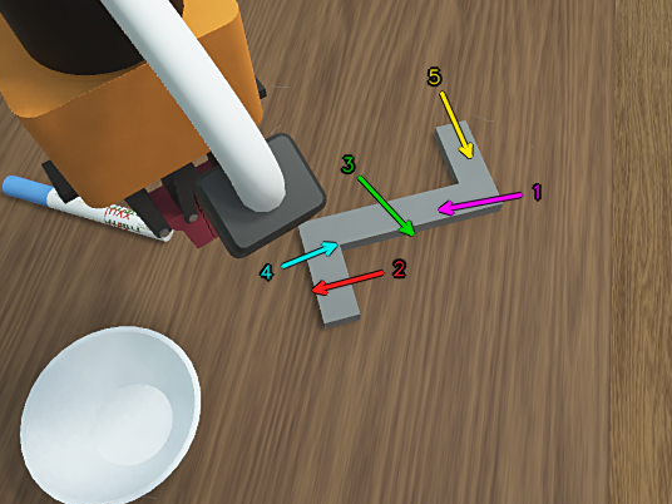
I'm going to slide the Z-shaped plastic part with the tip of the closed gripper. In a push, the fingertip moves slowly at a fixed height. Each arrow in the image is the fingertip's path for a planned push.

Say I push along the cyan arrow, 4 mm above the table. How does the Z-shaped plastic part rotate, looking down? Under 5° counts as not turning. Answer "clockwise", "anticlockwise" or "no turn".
no turn

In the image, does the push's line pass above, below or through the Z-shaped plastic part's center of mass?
Through it

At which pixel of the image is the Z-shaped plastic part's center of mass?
[400, 217]

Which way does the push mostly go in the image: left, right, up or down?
right

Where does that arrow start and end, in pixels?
From [283, 266] to [334, 245]
